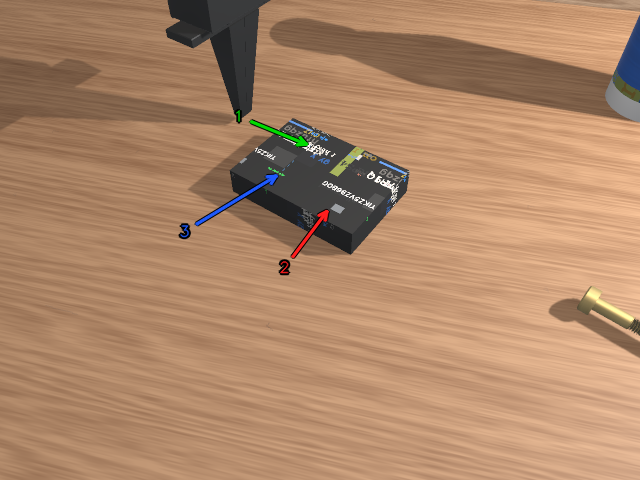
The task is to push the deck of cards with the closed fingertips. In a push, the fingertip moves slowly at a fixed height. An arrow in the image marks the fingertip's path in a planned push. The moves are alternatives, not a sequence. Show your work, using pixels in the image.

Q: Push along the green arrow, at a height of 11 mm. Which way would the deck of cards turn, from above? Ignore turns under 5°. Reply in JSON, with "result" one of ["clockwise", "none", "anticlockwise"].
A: Center of mass: (319, 181)
Path: (251, 121) to (306, 144)
Looking along the push, its line passes 25 mm left of the center of mass.
Pushing on the left turns it clockwise.
Answer: {"result": "clockwise"}

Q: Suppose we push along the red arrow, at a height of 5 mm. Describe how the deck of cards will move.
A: Center of mass: (319, 181)
Path: (292, 256) to (326, 211)
Looking along the push, its line passes 15 mm right of the center of mass.
Pushing on the right turns it counterclockwise.
Answer: It slides, and turns counterclockwise by about 10° (seen from above).
